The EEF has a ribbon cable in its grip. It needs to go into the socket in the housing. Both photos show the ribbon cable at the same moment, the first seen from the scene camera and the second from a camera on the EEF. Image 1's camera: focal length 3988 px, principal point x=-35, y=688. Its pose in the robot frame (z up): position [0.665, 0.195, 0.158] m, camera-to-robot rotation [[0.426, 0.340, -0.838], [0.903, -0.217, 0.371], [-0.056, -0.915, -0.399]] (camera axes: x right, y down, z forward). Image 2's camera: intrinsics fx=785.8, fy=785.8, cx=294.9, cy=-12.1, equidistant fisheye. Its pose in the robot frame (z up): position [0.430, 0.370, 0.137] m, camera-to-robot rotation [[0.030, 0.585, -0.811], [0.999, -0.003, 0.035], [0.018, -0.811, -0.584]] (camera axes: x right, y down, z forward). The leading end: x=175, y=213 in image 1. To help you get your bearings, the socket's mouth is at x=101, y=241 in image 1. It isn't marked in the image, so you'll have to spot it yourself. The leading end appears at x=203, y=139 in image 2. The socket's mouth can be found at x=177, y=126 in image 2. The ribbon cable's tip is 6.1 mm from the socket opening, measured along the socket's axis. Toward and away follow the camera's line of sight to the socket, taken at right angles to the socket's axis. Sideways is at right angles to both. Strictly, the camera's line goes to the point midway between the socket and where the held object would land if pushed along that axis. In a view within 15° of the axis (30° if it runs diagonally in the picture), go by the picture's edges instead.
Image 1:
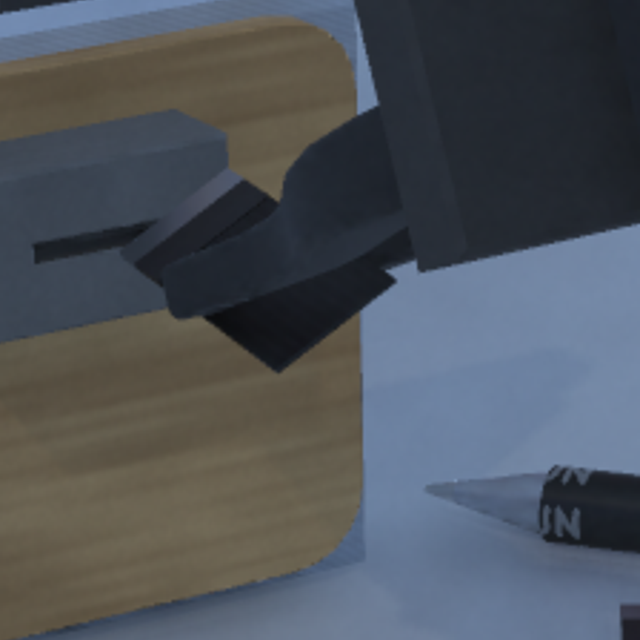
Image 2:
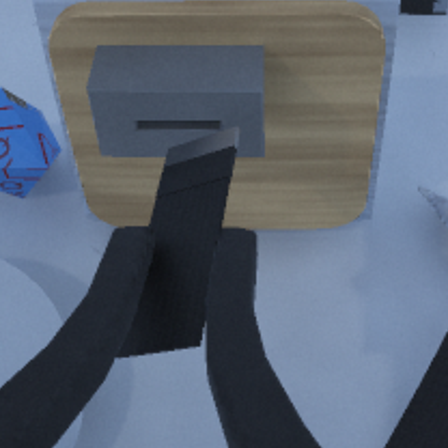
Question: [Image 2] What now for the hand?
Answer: Tilt the ribbon cable's back end 7° right, pivoting on its leading end. Turn it 30° clockwise, as seen from its back end. Move the ribbon cable 4 mm left and 4 mm to the far side. Then slide it straight in.
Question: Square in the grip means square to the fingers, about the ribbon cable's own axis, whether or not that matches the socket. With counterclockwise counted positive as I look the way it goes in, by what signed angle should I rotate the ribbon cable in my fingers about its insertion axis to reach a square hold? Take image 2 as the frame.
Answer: -29°
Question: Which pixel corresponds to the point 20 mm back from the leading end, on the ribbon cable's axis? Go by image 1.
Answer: x=258, y=271
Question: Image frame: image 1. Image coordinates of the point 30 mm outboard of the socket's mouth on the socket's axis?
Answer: x=258, y=325
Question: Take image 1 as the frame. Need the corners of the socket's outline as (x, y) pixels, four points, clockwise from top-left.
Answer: x=34, y=245, x=166, y=218, x=167, y=238, x=35, y=265
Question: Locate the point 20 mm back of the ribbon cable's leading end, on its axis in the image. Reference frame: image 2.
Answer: x=180, y=244
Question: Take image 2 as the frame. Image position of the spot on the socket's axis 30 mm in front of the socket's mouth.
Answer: x=163, y=282
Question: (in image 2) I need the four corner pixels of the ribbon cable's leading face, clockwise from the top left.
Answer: x=168, y=148, x=237, y=125, x=240, y=129, x=171, y=151
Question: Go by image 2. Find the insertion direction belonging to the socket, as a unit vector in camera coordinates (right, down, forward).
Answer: [-0.04, -0.58, 0.81]
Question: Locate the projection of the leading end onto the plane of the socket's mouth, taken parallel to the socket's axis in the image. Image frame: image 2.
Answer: x=205, y=111
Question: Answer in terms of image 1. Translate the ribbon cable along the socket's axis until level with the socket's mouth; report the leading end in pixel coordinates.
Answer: x=144, y=197
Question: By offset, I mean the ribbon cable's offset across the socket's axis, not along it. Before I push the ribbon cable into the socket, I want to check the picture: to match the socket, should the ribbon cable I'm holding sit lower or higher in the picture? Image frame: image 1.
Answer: lower
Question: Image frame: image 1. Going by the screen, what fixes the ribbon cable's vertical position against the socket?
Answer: Bring it lower
